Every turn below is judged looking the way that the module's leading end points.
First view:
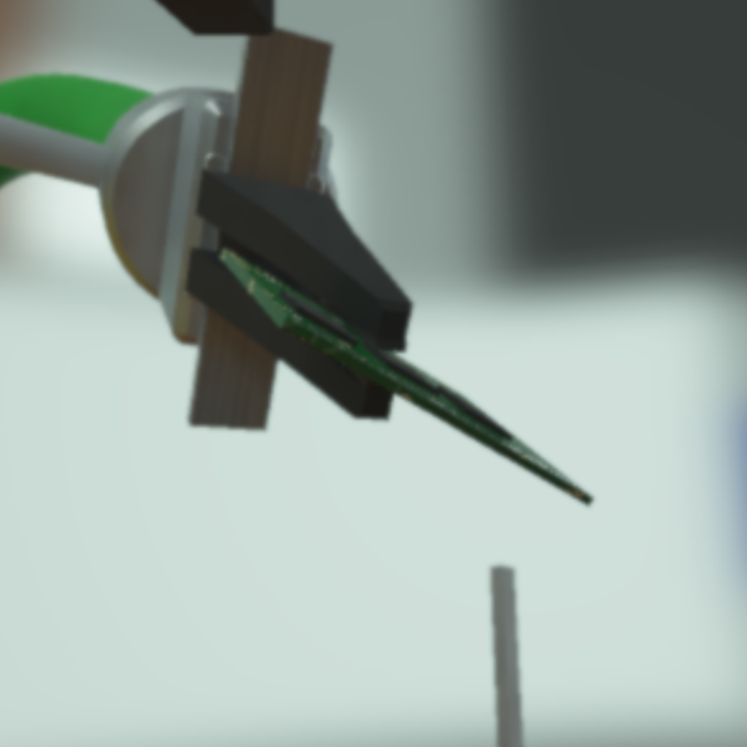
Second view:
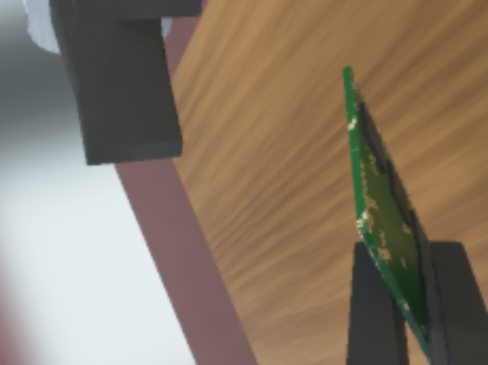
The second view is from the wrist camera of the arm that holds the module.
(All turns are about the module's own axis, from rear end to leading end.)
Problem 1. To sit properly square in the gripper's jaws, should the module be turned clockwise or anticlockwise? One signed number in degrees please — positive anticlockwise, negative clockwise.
-23.2
